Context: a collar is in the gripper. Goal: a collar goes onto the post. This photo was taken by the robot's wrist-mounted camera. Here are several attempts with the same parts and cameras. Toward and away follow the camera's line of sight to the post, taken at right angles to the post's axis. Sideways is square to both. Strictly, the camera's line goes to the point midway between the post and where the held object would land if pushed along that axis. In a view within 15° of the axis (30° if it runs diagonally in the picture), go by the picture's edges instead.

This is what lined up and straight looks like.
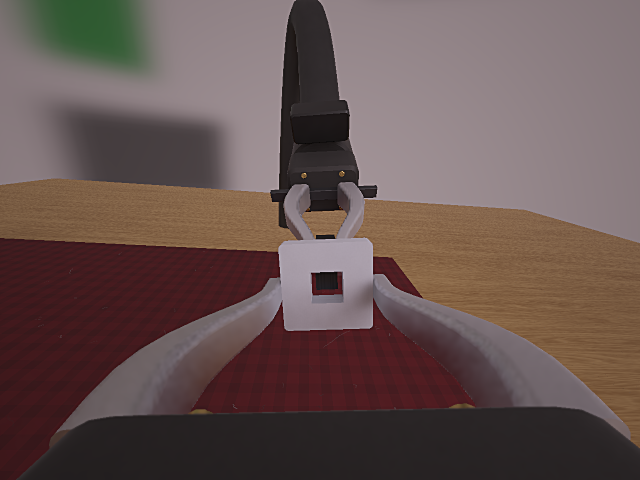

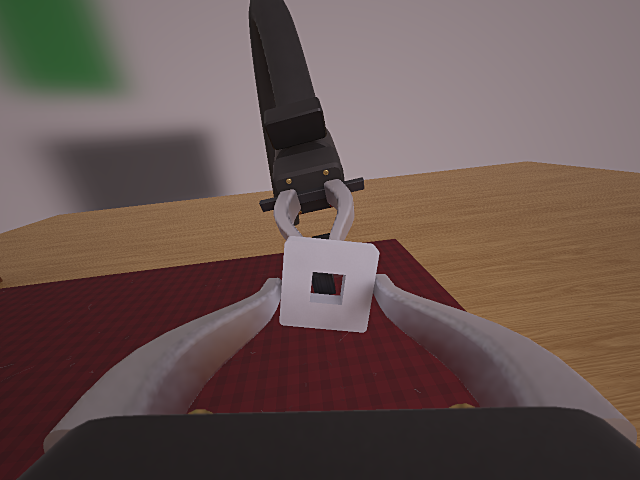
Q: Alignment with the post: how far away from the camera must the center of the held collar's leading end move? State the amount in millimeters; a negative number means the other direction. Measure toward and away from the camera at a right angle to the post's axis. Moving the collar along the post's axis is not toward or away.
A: +5
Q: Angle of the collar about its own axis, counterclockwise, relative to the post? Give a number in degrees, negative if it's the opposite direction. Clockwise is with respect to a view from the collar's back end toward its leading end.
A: -18

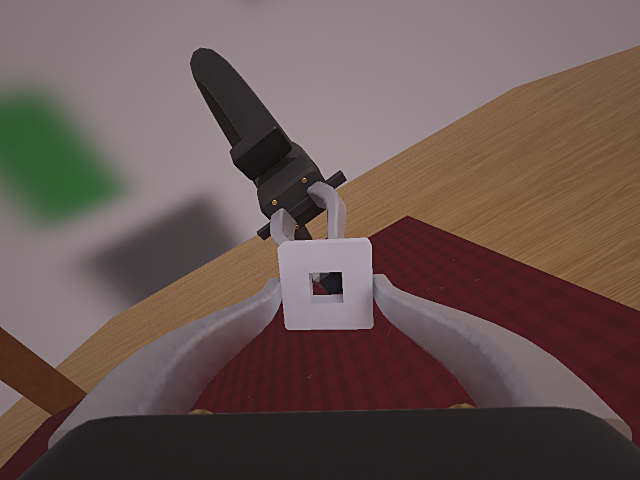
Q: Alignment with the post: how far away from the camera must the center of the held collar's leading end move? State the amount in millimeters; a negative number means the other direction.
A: +3
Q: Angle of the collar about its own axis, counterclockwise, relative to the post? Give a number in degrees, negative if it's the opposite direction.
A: -32

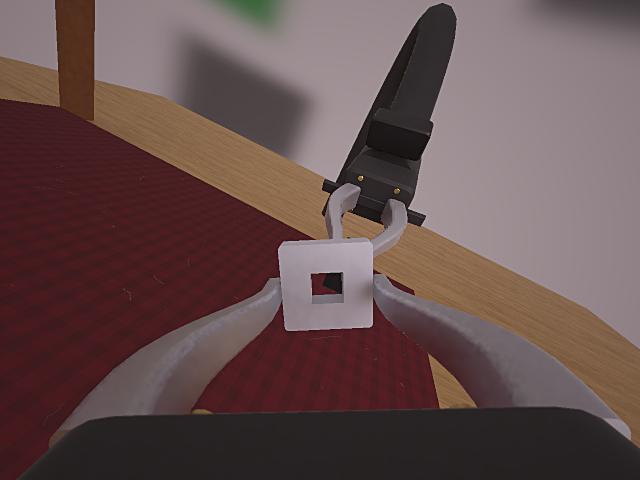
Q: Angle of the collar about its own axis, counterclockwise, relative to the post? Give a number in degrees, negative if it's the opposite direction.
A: +22

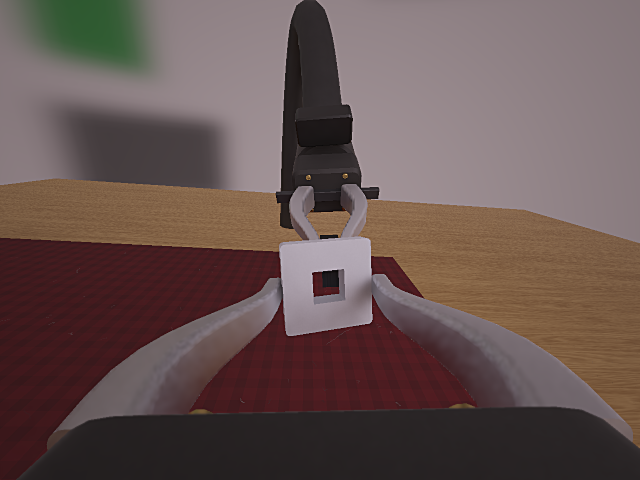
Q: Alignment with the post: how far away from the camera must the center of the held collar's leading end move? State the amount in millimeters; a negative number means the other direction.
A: +1
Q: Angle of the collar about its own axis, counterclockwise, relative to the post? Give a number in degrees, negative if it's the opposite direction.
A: 0
